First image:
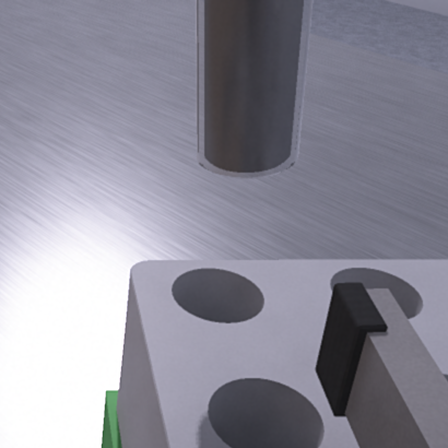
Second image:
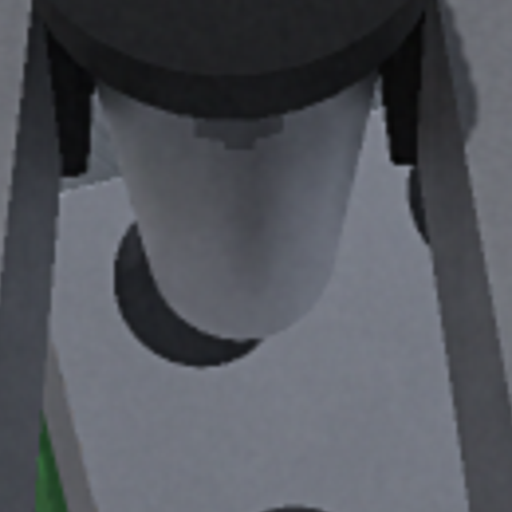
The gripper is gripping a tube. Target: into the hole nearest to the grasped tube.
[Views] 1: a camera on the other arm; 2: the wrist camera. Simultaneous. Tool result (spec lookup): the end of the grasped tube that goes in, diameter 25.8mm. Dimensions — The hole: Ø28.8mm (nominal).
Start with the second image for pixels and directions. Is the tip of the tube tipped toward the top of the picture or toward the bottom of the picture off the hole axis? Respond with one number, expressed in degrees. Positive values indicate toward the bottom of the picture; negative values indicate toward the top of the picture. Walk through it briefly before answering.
Tip at (242, 245)
50 mm back along its center line: (239, 154)
If it were straight, that would be at (307, 151)
The difference has a component of 4.6 px toward the bottom of the picture
At about 8.86 px/mm, that's 4.6 / 8.86 = 0.5 mm
Its top leans asin(0.5 / 50) = 1° that way, so its tip points toward the top of the picture
Answer: -1
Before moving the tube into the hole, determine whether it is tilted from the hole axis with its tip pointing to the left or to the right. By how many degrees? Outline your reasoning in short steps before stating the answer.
Tip at (242, 245)
50 mm back along its center line: (239, 154)
If it were straight, that would be at (307, 151)
The difference has a component of 67.9 px to the left
At about 8.97 px/mm, that's 67.9 / 8.97 = 7.6 mm
Its top leans asin(7.6 / 50) = 9° that way, so its tip points to the right
Answer: 9° right
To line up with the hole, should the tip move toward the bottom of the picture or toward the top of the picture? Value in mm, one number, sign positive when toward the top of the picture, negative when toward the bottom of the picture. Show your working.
Tip at (242, 245), hole at (200, 277)
Gap along the axis ≈ 46.6 mm
Pushed straight in, it lands at (200, 305)
Its miss has a component of 27.6 px toward the bottom of the picture
Scale that way ≈ 6.17 px/mm
Offset = 27.6 / 6.17 = 4.5 mm
Answer: +4.5
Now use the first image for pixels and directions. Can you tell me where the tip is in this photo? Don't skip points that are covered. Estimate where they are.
(246, 159)
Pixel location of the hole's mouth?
(217, 294)
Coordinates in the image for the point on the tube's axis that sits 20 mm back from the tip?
(249, 80)
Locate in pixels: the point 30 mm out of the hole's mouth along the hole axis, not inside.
(235, 208)
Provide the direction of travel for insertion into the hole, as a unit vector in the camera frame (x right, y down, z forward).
[-0.06, 0.78, 0.63]
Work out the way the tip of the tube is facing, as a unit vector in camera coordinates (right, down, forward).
[0.09, 0.79, 0.61]
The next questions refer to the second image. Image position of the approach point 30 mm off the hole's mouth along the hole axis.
(225, 238)
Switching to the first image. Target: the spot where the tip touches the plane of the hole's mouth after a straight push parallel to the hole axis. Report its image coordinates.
(216, 302)
